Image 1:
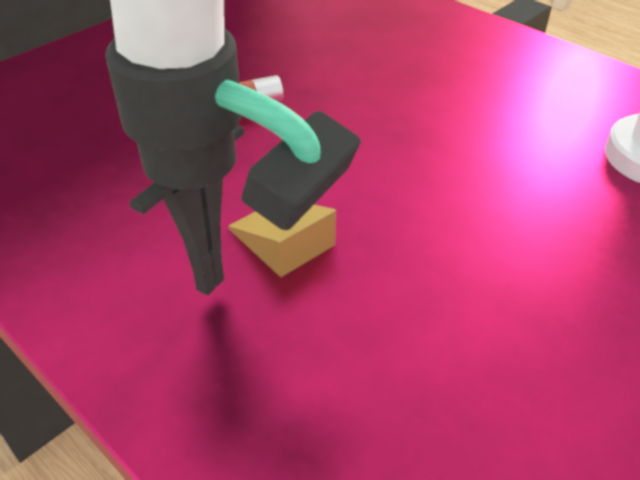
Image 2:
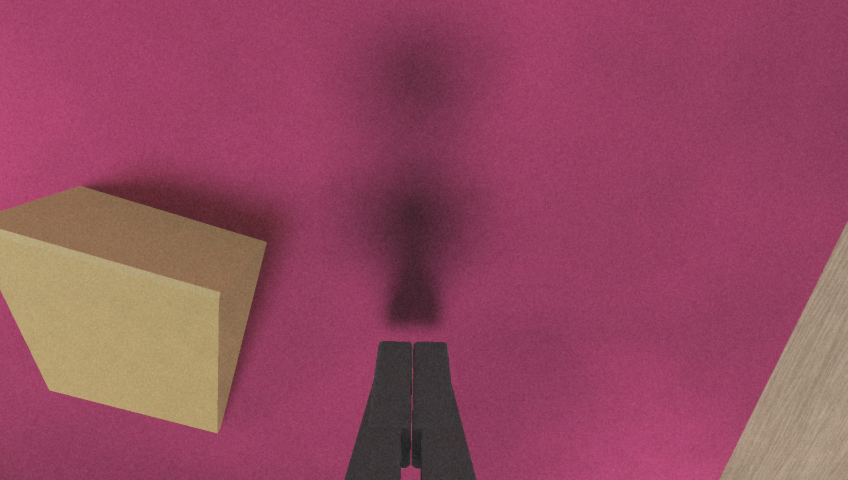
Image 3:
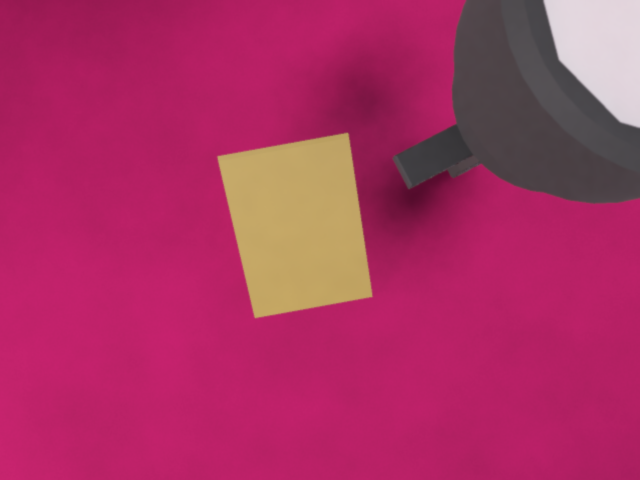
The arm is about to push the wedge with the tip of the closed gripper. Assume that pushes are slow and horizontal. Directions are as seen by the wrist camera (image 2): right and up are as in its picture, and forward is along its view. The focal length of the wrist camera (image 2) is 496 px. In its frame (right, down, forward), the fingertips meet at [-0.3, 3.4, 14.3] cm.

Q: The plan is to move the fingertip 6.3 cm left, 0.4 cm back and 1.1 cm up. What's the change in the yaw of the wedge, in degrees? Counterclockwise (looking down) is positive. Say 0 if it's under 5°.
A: 0
